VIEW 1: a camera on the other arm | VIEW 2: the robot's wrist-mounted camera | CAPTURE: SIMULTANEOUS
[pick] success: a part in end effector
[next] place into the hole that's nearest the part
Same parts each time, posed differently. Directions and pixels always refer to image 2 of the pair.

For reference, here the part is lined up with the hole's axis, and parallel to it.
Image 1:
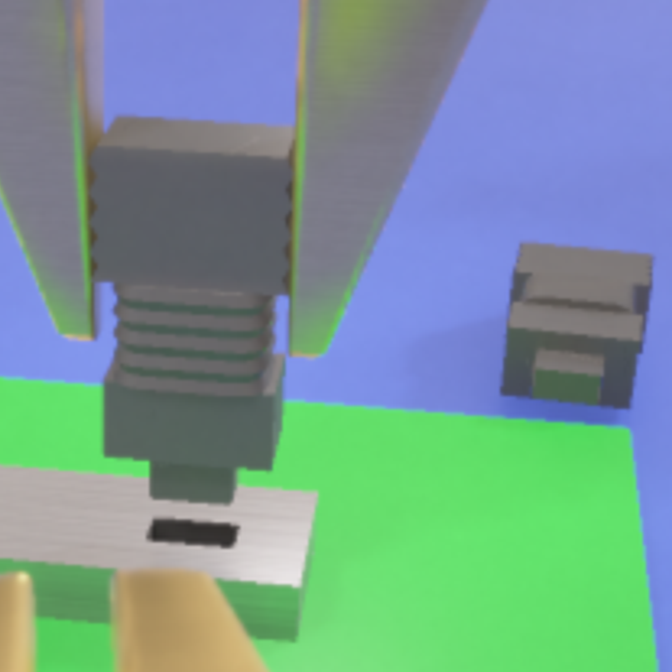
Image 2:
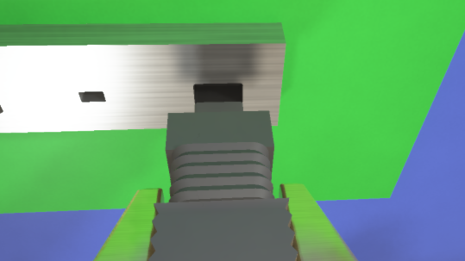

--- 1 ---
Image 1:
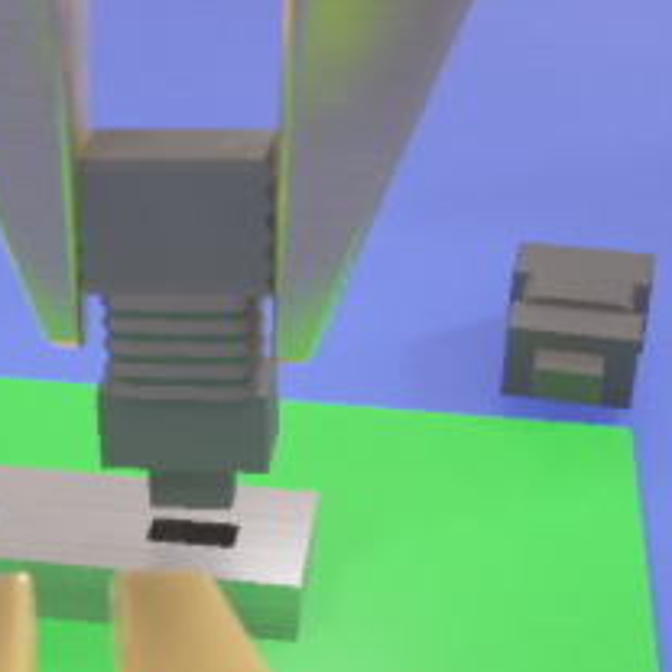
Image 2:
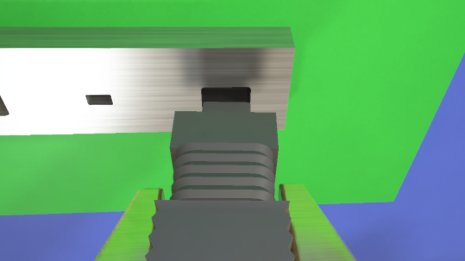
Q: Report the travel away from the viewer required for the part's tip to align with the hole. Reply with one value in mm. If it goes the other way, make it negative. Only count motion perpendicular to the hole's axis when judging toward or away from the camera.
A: 0
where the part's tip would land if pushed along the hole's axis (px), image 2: (226, 97)

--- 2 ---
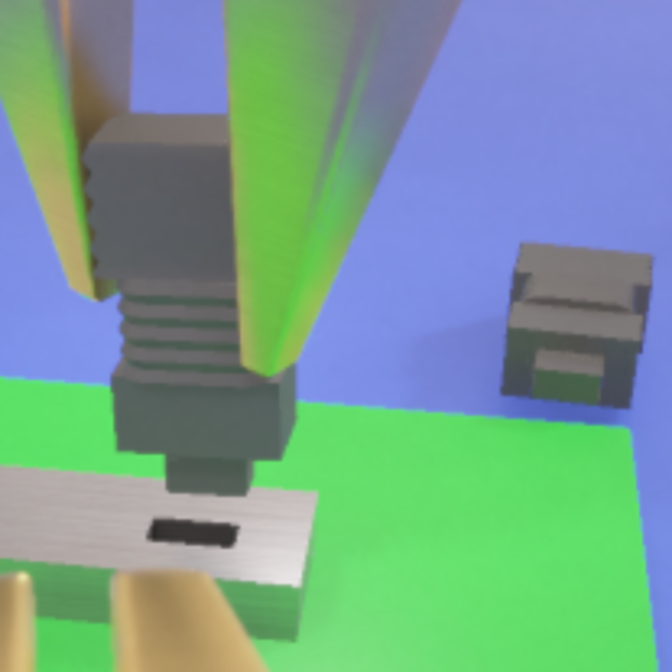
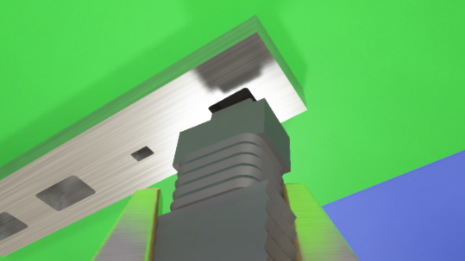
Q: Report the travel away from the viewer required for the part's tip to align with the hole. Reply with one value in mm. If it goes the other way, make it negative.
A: 3
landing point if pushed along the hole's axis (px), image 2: (236, 98)

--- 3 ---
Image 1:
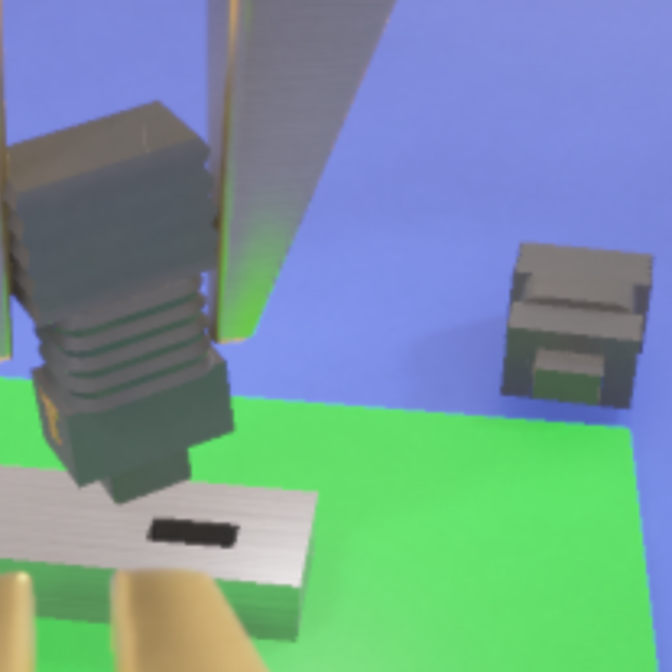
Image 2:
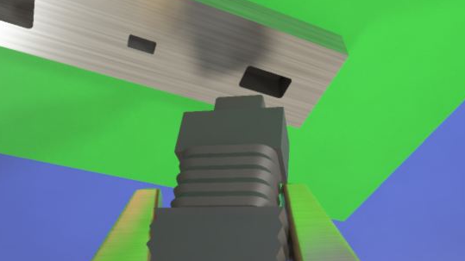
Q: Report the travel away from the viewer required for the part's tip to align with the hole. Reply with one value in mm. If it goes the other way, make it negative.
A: 1
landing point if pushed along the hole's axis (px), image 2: (239, 82)

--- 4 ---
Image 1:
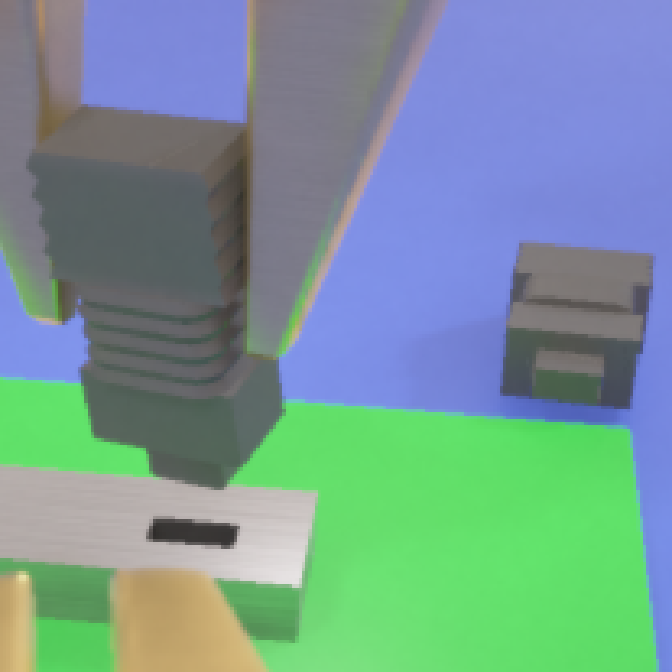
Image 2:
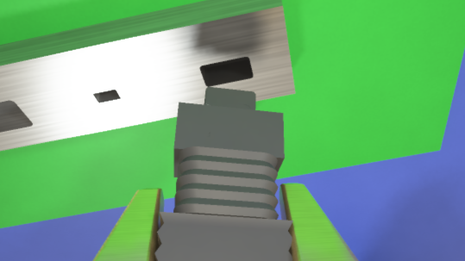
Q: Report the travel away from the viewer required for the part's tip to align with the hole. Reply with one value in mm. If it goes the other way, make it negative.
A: 0
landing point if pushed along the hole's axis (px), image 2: (227, 70)
